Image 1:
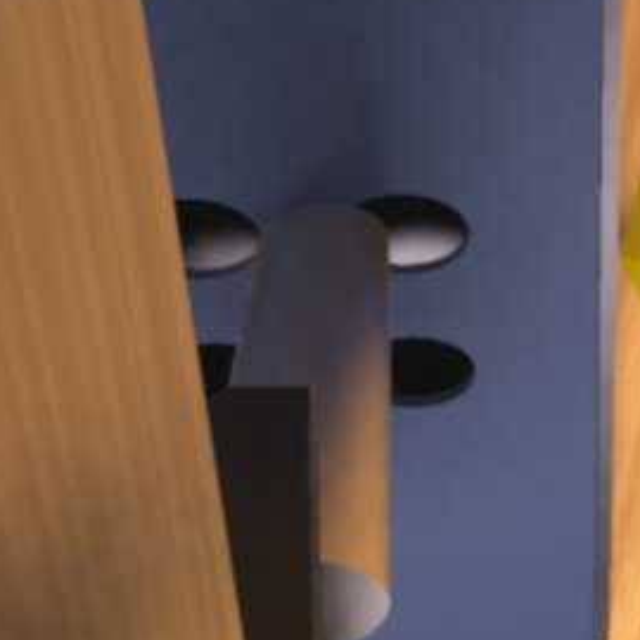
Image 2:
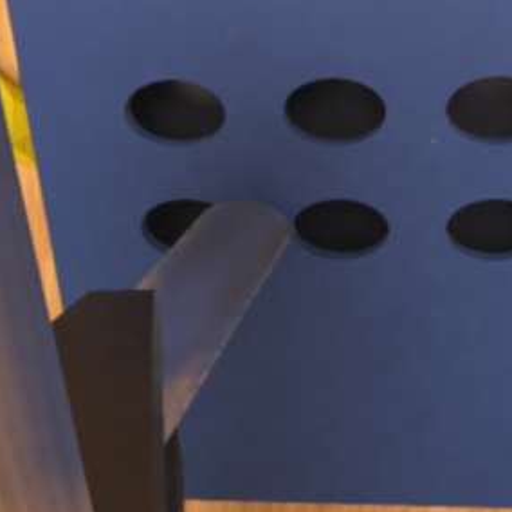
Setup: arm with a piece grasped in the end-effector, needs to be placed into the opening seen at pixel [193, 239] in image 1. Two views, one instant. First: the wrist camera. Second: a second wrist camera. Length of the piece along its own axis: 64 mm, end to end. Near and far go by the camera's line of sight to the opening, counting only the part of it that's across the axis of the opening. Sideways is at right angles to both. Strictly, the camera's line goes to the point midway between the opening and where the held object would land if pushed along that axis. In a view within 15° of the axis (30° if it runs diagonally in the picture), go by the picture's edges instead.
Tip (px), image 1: [324, 242]
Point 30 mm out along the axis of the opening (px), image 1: [129, 362]
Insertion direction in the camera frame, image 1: [-0.07, -0.46, 0.89]
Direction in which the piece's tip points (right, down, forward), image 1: [-0.15, -0.49, 0.86]
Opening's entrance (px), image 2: [340, 229]
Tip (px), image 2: [243, 229]
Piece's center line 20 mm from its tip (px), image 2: [207, 278]
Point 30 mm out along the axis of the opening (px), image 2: [318, 317]
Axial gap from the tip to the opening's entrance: 0.8 mm
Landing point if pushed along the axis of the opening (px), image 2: [244, 227]
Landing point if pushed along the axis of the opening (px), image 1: [325, 239]
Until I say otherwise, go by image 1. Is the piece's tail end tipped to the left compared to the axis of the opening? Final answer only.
No
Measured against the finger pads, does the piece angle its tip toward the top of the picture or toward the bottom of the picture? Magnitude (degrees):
Up, 5°
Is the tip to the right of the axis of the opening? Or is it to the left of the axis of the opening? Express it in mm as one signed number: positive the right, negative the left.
15.3
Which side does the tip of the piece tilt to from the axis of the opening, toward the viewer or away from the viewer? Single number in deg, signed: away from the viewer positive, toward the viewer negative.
0
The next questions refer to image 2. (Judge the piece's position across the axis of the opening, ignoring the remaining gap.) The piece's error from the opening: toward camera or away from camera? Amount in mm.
Away from camera, 5.9 mm.
